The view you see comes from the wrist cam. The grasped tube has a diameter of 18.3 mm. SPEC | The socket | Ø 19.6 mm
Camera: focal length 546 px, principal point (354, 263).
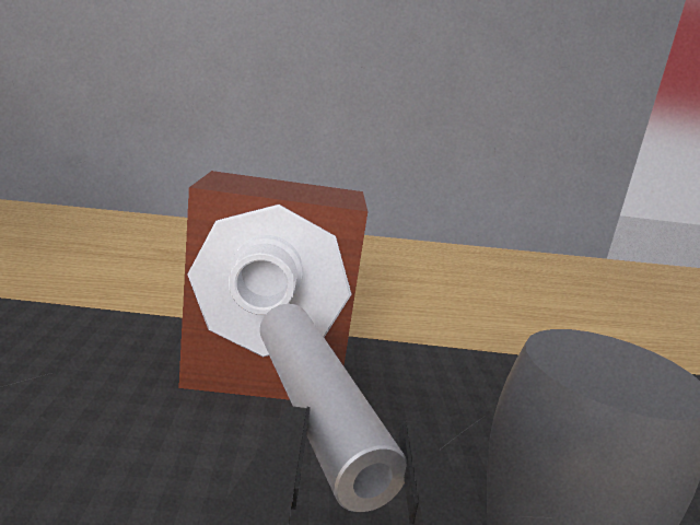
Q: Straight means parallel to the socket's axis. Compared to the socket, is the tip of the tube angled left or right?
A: Left.
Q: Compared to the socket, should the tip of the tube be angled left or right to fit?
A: Right.
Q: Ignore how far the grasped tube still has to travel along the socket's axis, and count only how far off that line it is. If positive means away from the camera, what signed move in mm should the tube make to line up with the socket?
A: -4.2 mm
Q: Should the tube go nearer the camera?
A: Yes
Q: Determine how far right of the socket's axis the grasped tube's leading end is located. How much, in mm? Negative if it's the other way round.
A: +12.5
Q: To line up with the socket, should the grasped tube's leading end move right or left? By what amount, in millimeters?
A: left, 12.5 mm
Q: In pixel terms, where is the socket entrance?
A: (261, 285)
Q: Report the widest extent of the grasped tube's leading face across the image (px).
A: 52 px
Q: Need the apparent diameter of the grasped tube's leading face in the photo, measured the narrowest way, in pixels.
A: 44 px
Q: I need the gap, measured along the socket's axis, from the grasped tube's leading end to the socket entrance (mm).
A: 22.5 mm
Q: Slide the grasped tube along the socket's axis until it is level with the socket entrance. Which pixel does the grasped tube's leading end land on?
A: (290, 302)
